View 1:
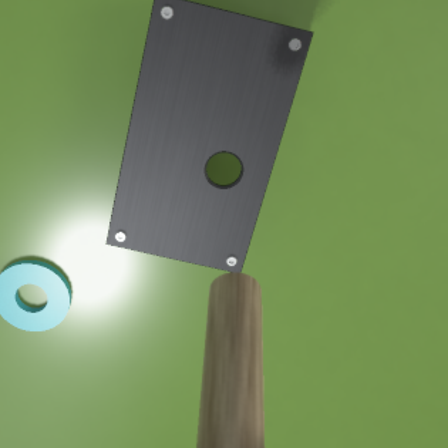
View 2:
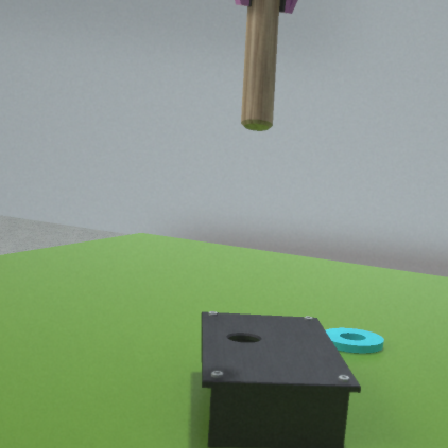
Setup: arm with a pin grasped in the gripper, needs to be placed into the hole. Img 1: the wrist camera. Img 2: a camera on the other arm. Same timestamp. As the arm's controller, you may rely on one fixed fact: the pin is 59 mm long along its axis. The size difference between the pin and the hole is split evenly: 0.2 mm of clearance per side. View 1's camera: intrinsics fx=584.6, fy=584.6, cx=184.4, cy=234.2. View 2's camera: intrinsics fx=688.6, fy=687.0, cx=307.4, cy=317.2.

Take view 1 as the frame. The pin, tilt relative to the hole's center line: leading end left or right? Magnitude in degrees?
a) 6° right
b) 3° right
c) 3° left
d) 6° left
a

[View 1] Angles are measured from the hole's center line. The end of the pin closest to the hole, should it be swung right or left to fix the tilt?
It should be swung left.

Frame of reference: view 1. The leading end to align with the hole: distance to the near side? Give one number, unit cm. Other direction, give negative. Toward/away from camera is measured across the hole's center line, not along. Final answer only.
0.45

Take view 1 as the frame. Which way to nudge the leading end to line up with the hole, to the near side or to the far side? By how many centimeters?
Near side, 0.45 cm

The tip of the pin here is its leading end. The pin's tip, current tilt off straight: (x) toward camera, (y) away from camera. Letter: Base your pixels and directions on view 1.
x

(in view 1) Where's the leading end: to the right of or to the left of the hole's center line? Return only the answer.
Left

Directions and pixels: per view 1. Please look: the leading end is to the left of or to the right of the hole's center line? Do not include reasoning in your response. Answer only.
Left
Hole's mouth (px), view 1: (223, 170)
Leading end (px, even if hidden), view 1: (235, 288)
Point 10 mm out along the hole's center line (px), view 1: (225, 177)
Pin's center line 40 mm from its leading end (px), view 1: (231, 424)
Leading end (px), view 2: (256, 127)
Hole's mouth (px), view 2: (244, 337)
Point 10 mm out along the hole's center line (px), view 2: (245, 315)
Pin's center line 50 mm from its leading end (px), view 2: (263, 7)
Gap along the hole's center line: 8.91 cm
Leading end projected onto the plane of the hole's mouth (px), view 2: (242, 334)
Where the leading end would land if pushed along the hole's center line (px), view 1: (222, 181)
